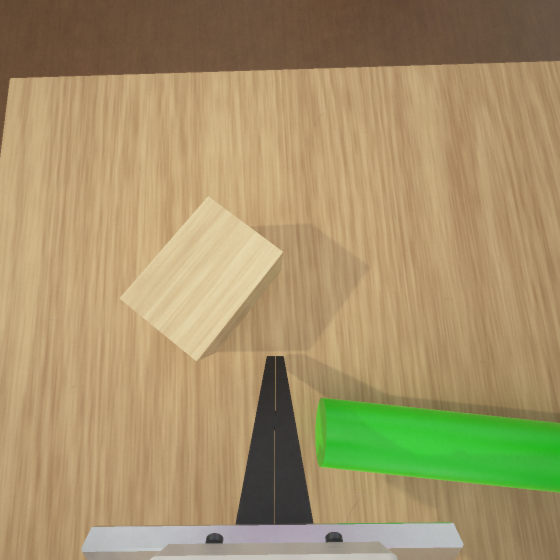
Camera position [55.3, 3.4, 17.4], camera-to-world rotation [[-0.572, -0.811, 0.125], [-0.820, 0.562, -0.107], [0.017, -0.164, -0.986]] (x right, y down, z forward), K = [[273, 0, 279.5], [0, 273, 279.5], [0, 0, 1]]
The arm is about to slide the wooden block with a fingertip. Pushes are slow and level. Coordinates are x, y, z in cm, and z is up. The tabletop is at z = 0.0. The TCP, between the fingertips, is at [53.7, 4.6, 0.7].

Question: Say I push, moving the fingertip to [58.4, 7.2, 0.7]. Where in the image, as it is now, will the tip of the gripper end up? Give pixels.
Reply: [194, 320]

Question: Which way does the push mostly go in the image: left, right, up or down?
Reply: left

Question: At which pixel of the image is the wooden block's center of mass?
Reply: [213, 282]

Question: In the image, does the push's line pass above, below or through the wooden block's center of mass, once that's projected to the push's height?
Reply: Below it

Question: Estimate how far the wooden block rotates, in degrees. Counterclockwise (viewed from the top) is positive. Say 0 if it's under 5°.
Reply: -32

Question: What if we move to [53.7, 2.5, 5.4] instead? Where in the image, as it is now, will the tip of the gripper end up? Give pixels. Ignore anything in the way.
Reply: [316, 344]

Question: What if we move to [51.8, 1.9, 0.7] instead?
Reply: [331, 360]
